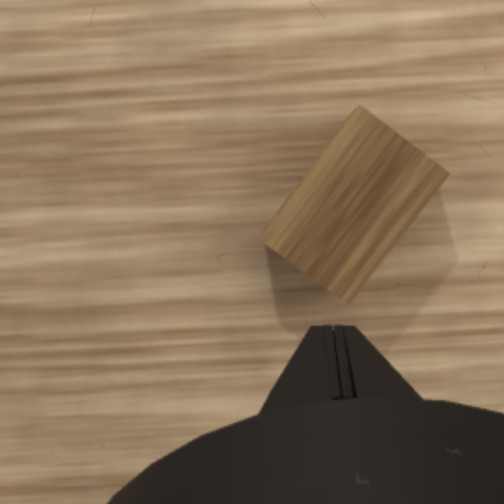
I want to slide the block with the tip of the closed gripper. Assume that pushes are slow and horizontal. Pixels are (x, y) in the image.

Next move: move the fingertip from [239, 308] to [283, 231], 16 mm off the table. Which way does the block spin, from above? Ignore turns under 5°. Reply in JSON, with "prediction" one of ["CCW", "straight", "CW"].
{"prediction": "CW"}
